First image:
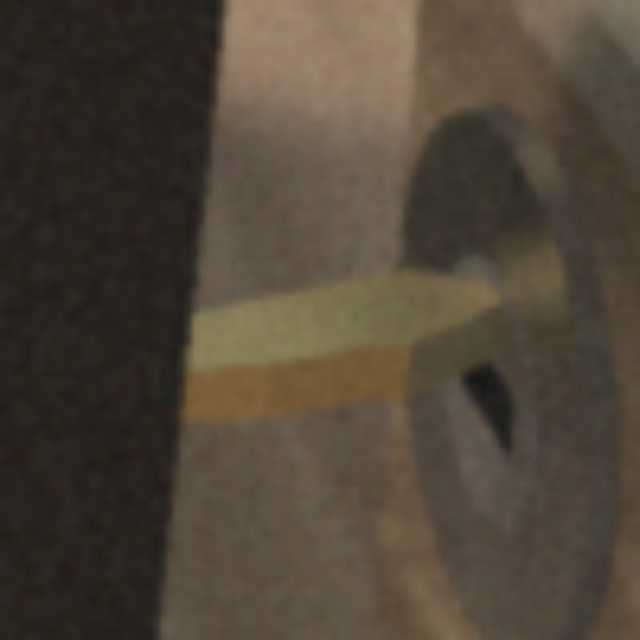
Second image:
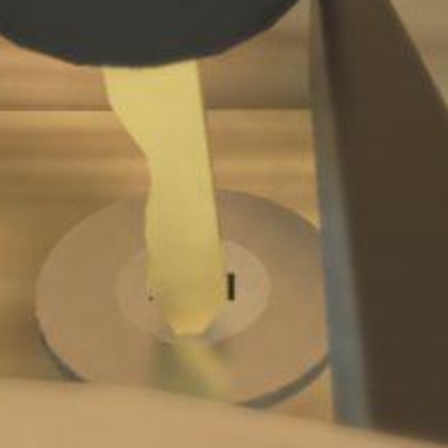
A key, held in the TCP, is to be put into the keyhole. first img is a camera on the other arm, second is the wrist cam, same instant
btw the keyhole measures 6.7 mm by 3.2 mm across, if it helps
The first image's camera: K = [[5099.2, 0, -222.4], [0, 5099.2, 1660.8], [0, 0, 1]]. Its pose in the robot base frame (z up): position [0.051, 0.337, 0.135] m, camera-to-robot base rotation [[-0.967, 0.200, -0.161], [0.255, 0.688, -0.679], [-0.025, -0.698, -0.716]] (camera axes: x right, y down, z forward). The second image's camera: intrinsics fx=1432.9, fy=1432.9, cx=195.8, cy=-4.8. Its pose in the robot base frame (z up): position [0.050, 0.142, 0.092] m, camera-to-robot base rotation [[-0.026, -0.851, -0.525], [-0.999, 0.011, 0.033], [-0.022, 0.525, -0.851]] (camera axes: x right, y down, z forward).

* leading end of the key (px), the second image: (189, 320)
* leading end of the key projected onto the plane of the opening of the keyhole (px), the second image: (189, 322)
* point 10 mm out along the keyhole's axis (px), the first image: (281, 426)
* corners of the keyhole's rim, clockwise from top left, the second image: (151, 273), (235, 273), (235, 301), (149, 301)
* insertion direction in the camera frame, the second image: [0.02, 0.85, 0.52]
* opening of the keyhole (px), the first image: (488, 391)

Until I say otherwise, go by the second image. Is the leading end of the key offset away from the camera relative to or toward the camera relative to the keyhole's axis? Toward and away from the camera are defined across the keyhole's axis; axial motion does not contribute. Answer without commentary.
toward
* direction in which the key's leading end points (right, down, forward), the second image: [0.11, 0.85, 0.52]
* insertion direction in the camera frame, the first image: [0.97, -0.19, 0.16]
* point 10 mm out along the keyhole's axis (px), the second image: (190, 189)
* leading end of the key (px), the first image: (491, 318)
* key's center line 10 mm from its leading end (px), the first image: (288, 361)

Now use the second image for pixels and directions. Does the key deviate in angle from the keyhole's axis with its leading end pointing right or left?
right

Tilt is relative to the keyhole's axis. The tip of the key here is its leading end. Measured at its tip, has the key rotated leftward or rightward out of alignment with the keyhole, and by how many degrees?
Rightward, 5°
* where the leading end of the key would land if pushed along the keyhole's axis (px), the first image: (496, 317)
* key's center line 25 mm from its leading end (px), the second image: (150, 52)
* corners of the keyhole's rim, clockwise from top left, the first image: (466, 323), (516, 399), (511, 460), (461, 384)
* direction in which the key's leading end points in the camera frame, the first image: [0.94, -0.25, 0.21]
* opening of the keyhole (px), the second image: (192, 287)

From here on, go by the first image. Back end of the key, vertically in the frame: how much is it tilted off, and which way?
3°, down

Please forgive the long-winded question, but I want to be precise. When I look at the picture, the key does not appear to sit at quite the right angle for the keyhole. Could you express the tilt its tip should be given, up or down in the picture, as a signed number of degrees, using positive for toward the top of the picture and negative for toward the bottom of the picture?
-3°
